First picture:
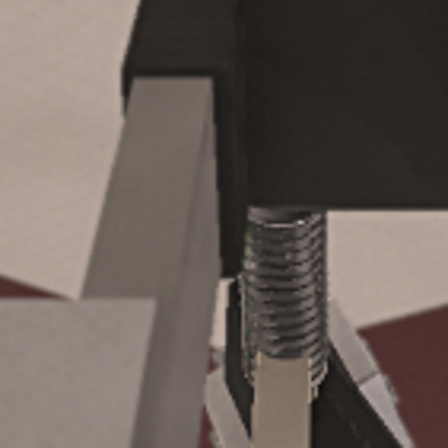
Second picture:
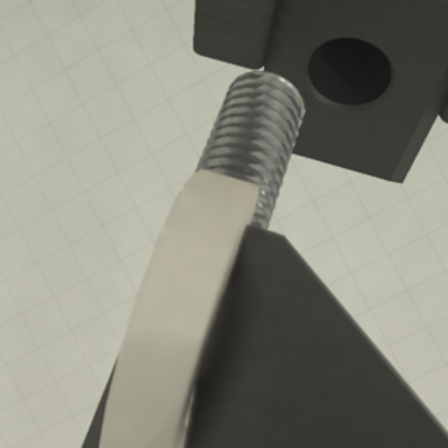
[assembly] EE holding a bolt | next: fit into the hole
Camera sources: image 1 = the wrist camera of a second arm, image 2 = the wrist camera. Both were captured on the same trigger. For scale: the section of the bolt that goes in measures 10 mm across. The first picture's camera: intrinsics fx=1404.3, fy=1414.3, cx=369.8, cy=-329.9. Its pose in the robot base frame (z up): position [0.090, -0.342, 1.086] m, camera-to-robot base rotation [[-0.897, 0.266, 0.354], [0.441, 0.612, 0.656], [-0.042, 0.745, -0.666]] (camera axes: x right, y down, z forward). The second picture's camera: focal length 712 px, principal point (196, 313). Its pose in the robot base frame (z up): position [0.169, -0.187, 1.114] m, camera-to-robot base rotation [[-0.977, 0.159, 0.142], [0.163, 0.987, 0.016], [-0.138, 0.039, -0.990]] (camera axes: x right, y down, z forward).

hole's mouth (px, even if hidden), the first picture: (361, 132)
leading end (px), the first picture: (282, 193)
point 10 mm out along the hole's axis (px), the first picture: (361, 211)
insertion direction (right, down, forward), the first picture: [0.00, -0.96, -0.28]
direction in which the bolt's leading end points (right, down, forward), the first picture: [0.00, -0.96, -0.28]
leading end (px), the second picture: (266, 101)
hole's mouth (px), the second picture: (348, 76)
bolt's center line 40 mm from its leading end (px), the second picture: (162, 392)
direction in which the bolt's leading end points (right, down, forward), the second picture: [0.29, -0.84, 0.46]
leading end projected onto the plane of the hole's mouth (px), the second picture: (281, 58)
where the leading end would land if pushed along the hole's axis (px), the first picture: (281, 132)

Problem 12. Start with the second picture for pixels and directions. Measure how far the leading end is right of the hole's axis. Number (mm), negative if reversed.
-8.7

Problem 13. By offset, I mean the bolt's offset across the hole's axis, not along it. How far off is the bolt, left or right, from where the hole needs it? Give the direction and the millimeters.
8.7 mm left
